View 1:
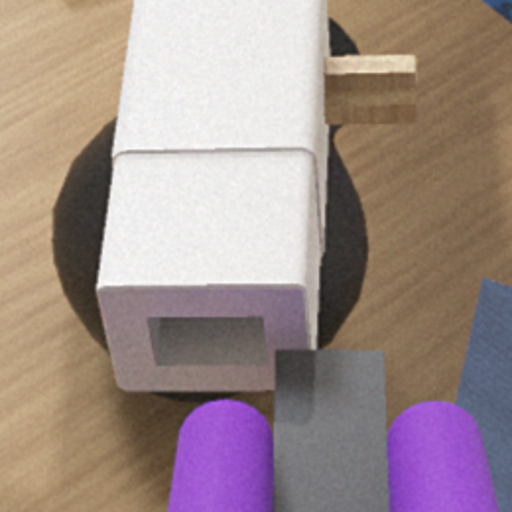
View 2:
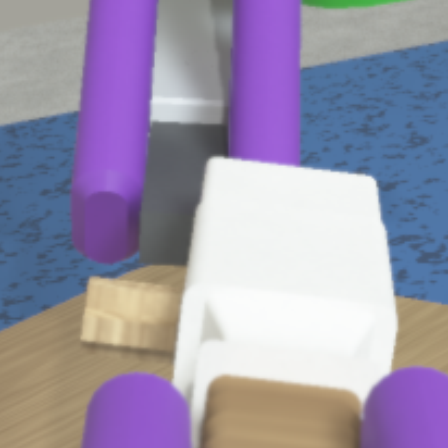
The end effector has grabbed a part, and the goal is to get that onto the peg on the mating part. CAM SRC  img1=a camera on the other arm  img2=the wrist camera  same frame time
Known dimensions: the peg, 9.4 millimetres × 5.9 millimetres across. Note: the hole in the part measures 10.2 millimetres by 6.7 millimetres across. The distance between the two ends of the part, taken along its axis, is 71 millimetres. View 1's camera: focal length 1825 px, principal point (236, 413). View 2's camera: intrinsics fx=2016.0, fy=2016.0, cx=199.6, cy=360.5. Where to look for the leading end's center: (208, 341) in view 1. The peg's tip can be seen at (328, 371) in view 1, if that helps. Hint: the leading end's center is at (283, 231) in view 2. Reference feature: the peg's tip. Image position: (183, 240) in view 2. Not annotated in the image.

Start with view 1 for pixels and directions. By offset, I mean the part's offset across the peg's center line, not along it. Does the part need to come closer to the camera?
No.

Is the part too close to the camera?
Yes.

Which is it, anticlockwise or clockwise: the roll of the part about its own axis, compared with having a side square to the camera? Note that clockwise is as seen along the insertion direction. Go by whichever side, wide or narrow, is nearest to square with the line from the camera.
clockwise

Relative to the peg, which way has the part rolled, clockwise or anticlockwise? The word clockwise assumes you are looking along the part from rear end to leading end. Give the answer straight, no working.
clockwise

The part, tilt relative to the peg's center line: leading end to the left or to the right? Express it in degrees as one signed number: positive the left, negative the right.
+2

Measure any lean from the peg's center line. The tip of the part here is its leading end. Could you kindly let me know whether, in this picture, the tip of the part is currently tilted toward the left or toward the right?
The tip is tilted toward the left.
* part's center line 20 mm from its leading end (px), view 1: (222, 178)
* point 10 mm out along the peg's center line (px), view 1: (328, 285)
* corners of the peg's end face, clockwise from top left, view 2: (140, 211), (228, 216), (225, 268), (138, 264)
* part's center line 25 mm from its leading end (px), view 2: (282, 313)
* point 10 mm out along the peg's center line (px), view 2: (181, 271)
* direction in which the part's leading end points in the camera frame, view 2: [0.04, -0.37, 0.93]
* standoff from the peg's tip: 1.6 mm
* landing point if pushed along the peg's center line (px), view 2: (283, 226)
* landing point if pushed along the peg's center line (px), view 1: (207, 355)
